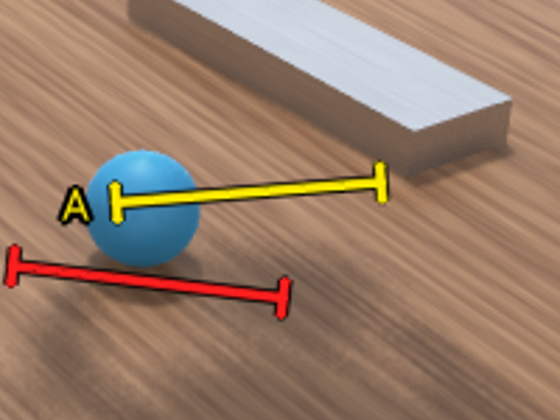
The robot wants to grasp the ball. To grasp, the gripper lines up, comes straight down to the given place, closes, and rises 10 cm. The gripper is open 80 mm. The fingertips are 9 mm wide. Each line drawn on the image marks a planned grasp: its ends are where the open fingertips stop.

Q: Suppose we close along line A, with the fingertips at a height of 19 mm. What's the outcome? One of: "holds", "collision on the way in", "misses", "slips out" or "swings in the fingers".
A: collision on the way in
